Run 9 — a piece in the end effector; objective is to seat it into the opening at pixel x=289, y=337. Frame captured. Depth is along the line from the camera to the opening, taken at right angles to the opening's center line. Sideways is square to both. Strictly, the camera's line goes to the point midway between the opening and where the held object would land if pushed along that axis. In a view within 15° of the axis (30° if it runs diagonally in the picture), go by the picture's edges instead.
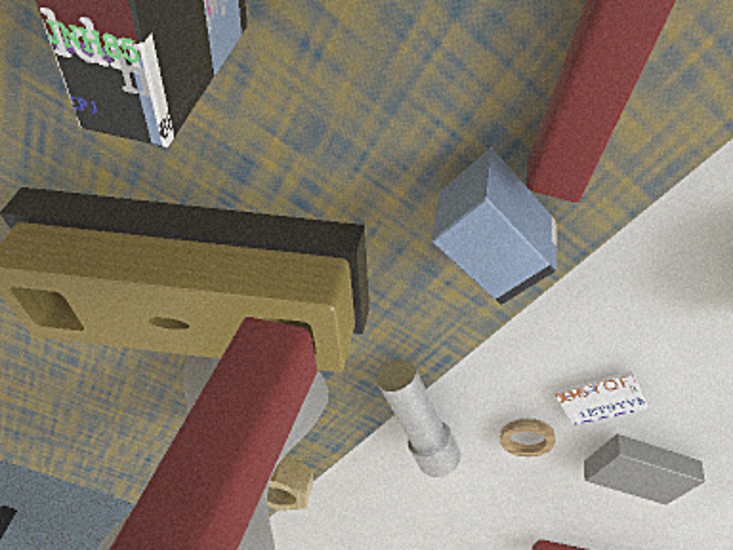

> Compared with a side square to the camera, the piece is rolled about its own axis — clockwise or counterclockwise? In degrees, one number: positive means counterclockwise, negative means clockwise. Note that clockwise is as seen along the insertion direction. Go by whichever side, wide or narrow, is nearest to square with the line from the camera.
26.7

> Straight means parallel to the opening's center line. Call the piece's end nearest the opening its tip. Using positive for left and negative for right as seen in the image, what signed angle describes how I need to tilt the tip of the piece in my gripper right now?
6.3°

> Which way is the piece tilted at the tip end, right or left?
Right

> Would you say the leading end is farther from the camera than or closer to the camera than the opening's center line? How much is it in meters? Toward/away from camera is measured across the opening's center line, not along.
0.041 m closer

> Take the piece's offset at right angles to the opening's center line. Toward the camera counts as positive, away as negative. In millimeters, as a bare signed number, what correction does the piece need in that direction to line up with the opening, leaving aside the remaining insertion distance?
-41
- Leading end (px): [281, 347]
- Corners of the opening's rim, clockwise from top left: [260, 316], [310, 322], [317, 357], [270, 351]
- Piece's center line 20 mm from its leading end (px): [244, 418]
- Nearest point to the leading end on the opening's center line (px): [256, 435]
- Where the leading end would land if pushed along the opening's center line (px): [318, 238]
